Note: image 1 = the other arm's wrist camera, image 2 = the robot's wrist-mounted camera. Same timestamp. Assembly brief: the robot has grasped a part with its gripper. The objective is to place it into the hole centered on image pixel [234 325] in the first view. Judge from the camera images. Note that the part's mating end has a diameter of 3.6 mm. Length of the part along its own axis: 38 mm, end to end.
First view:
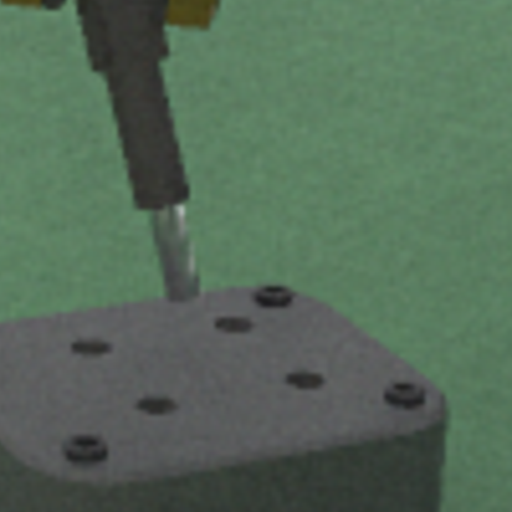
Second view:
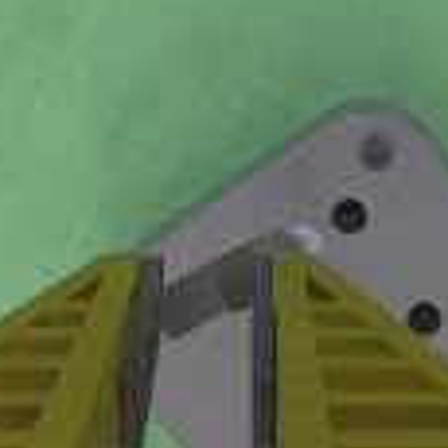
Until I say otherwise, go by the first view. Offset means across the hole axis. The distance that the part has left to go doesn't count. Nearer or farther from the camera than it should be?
nearer

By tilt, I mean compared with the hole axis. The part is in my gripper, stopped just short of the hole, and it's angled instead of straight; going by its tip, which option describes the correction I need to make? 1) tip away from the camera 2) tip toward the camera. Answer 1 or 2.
1

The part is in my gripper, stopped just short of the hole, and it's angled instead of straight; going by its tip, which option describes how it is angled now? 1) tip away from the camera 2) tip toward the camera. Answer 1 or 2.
2

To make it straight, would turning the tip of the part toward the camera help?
No

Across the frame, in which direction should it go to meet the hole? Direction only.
right

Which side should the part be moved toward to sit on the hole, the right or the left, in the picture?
right

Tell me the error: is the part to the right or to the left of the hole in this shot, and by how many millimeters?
To the left, 5 millimeters

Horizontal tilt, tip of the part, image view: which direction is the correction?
Left
